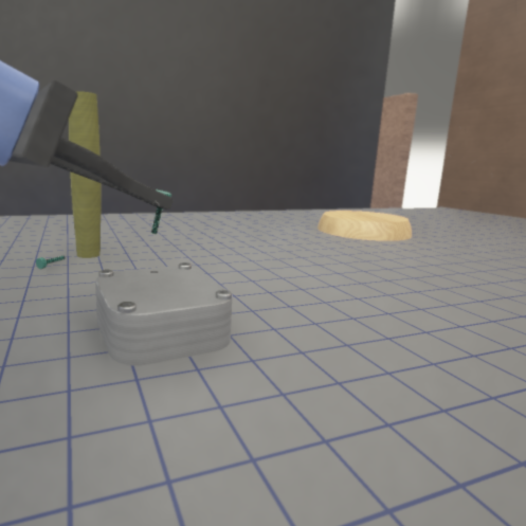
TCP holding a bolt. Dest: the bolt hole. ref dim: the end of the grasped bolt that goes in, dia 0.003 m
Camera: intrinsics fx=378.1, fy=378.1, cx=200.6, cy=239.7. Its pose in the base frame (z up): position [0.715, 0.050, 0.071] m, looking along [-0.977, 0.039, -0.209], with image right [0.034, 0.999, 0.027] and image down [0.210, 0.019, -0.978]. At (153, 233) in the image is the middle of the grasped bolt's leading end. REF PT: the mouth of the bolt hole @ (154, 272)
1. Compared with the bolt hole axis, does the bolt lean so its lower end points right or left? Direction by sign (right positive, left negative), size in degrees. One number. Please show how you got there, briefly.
Lower end at (153, 233)
10 mm back along its center line: (158, 212)
If it were straight, that would be at (153, 211)
The difference has a component of 4.9 px right
At about 2.25 px/mm, that's 4.9 / 2.25 = 2.2 mm
Its back end leans asin(2.2 / 10) = 13° that way, so its lower end points left
Final answer: -13
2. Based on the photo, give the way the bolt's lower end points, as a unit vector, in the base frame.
[0.00, -0.22, -0.98]
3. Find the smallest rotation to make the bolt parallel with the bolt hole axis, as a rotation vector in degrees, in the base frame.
[13, 0, 0]
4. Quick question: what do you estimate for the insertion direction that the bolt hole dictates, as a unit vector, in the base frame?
[0.00, 0.00, -1.00]
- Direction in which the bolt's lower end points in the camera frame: [-0.24, 0.95, 0.19]
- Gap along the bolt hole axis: 18.3 mm
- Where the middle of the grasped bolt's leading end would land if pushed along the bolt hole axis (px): (153, 272)
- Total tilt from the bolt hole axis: 13 degrees
